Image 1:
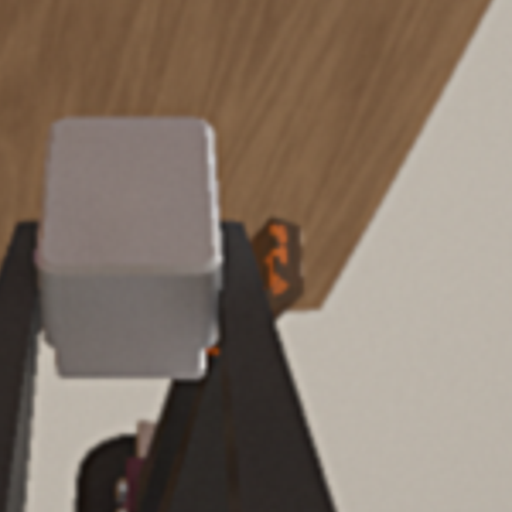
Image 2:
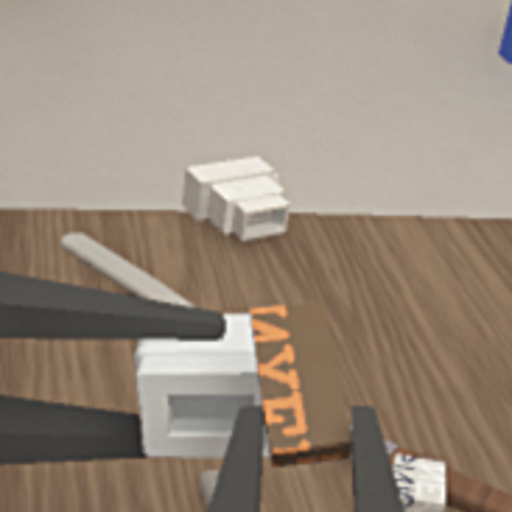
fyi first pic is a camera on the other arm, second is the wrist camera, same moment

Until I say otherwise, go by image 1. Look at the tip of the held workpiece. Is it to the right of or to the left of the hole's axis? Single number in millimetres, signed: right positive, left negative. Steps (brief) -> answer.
Tip at [289, 252], hole at [130, 306]
Gap along the axis ≈ 4.7 mm
Pushed straight in, it lands at [291, 231]
Its miss has a component of 156.9 px right
Scale that way ≈ 6.41 px/mm
Offset = 156.9 / 6.41 = 24.5 mm
Answer: +24.5

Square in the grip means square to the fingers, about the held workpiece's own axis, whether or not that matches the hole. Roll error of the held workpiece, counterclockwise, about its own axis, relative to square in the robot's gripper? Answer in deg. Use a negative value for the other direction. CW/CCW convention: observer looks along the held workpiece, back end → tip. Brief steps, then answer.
Across its tip, its midline runs from [276, 248] to [301, 256]
Square in the fingers, that would run from [276, 247] to [301, 257]
So it's rolled about 2° clockwise
Answer: -2

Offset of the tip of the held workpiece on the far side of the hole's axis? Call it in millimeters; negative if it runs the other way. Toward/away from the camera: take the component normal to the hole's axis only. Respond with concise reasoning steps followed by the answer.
Image 1: tip at [289, 252], hole at [130, 306]
Image 2: tip at [287, 313], hole at [210, 415]
Let g be the gap along the axis, d the offset away from image 1's camera, and s the offset to the right in image 1
s ≈ 24.5 mm
In image 1 it looks -8.4 mm out along the axis: 0.69 g - 0.72 d + 0.07 s = -8.4
In image 2 it looks 11.6 mm across the axis (right is positive): 0.97 d - 0.25 s = 11.6
Solving: g = 4.4 mm, d = 18.3 mm
Answer: +18.3

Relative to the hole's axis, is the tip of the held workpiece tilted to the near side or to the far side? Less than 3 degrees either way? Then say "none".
near side

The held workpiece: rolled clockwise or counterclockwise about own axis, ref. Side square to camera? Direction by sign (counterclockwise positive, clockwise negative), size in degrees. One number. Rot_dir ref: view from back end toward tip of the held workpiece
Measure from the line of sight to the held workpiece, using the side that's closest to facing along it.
-34

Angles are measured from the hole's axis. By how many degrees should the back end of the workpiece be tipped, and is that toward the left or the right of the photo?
27°, toward the right.

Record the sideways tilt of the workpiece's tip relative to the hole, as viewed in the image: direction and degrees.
Right, 27°
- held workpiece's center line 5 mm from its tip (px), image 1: [273, 268]
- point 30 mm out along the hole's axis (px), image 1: [131, 428]
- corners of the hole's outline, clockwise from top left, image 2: [167, 397], [251, 397], [252, 433], [170, 434]
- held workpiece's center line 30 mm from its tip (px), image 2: [310, 447]
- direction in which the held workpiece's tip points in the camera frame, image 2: [-0.17, -0.77, 0.61]
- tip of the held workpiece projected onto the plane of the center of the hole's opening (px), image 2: [287, 302]

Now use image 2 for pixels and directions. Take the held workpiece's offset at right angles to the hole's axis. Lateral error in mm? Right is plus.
13.3 mm

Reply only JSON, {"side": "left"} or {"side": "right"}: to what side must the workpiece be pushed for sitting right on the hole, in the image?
{"side": "left"}
